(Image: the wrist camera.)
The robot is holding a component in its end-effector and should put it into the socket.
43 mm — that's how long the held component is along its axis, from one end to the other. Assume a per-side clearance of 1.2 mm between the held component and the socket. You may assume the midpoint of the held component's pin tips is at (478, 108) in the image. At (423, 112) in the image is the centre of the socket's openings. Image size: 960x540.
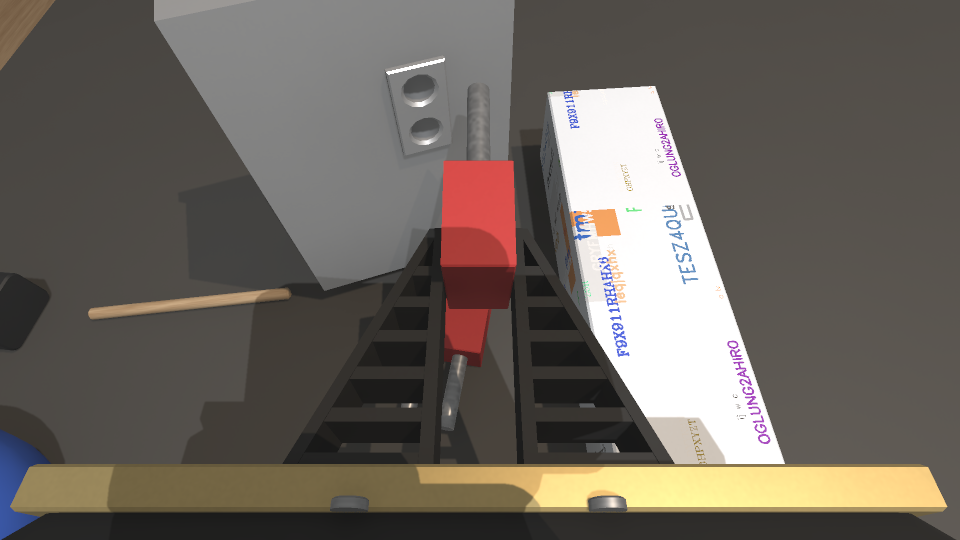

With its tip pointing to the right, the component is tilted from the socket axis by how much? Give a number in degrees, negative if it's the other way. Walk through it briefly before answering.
Tip at (478, 108)
30 mm back along its center line: (478, 228)
If it were straight, that would be at (526, 209)
The difference has a component of 51.1 px to the left
At about 5.0 px/mm, that's 51.1 / 5.0 = 10.2 mm
Its back end leans asin(10.2 / 30) = 20° that way, so its tip points to the right
So: 20
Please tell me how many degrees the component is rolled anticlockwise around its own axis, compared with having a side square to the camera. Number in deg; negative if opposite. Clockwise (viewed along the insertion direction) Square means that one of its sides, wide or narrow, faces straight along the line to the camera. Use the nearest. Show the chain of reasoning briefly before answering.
Across its tip, its midline runs from (468, 108) to (488, 108)
Square to the camera, that would run from (468, 108) to (488, 108)
So it's rolled about 0°
So: 0
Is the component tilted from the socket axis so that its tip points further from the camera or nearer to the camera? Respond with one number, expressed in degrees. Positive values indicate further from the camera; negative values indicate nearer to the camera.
-4
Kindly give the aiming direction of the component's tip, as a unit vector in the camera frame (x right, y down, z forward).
[0.00, -0.93, 0.37]
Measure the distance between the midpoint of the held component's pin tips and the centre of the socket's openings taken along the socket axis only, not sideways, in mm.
4.9 mm
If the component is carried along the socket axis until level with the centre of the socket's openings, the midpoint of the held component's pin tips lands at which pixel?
(471, 94)
